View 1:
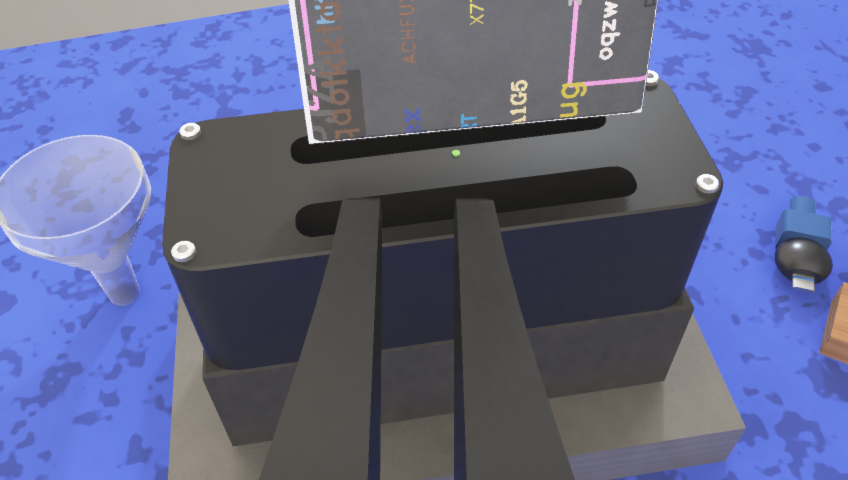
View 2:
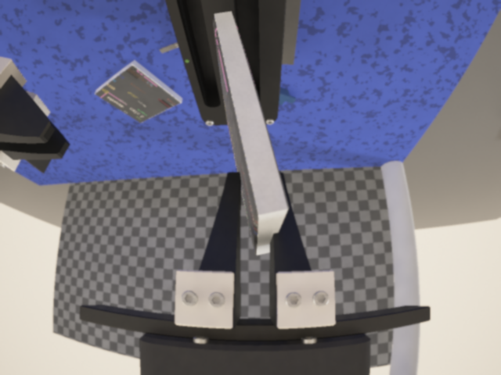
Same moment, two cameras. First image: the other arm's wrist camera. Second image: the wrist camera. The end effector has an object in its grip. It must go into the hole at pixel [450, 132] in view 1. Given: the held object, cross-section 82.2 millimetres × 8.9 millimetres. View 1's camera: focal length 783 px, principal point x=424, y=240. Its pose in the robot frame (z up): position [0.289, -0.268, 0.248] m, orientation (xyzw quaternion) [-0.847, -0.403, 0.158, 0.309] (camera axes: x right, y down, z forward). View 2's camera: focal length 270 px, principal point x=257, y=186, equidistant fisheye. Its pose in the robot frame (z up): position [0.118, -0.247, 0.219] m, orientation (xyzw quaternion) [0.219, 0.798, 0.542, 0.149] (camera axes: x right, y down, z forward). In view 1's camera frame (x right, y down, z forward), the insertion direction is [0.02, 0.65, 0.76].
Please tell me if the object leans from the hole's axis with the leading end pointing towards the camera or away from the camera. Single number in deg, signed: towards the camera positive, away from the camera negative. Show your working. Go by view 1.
Leading end at x=477, y=120
20 mm back along its center line: x=478, y=43
If it were straight, that would be at x=480, y=52
The difference has a component of 11.1 px away from the camera
At about 2.64 px/mm, that's 11.1 / 2.64 = 4.2 mm
Its tail end leans asin(4.2 / 20) = 12° that way, so its leading end points towards the camera
Answer: 12

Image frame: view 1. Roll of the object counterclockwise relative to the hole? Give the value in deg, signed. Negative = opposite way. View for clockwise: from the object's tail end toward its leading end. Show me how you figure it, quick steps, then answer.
Across its leading end, its midline runs from x=313, y=136 to x=636, y=105
Matched to the hole, that would run from x=313, y=138 to x=635, y=103
So it's rolled about 1° clockwise
Answer: -1

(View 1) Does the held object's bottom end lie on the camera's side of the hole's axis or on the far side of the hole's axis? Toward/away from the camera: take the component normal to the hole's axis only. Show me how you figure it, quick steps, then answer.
View 1: leading end at x=477, y=120, hole at x=450, y=132
View 2: leading end at x=229, y=80, hole at x=249, y=57
Let g be the gap along the axis, d the offset away from view 1's camera, and s the offset to the right in view 1
s ≈ 6.8 mm
In view 1 it looks 3.0 mm out along the axis: 0.75 g + 0.66 d - 0.01 s = 3.0
In view 2 it looks -9.6 mm across the axis (right is positive): 0.99 d - 0.15 s = -9.6
Solving: g = 11.7 mm, d = -8.7 mm
Answer: camera's side

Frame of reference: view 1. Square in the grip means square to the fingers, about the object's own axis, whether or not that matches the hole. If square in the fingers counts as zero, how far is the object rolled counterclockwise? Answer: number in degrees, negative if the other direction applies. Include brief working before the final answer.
Across its leading end, its midline runs from x=313, y=136 to x=636, y=105
Square in the fingers, that would run from x=313, y=136 to x=636, y=105
So it's rolled about 0°
Answer: 0

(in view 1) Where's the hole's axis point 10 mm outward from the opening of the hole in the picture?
x=450, y=103

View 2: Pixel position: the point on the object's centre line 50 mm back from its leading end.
x=249, y=165

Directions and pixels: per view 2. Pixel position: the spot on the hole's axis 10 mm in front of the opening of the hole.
x=248, y=70

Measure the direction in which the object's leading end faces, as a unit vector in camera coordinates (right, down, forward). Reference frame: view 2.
[-0.21, -0.91, 0.35]

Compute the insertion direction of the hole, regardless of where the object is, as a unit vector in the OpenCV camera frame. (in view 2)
[0.00, -0.93, 0.37]

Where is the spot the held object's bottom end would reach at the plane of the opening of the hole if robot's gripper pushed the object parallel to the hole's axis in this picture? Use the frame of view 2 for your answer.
x=231, y=64

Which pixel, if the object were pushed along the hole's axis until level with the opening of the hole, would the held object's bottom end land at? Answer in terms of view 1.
x=476, y=156
